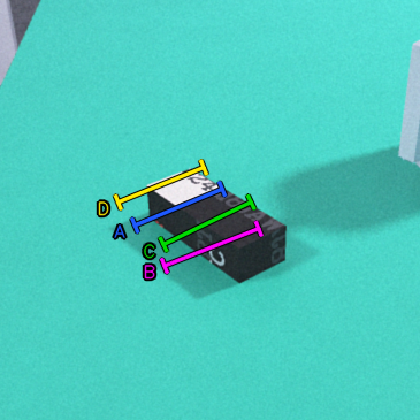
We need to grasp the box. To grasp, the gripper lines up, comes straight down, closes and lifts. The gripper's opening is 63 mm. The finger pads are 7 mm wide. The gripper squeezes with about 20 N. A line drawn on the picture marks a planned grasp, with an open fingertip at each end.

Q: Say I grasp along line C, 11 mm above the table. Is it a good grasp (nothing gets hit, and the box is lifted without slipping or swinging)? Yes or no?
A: Yes
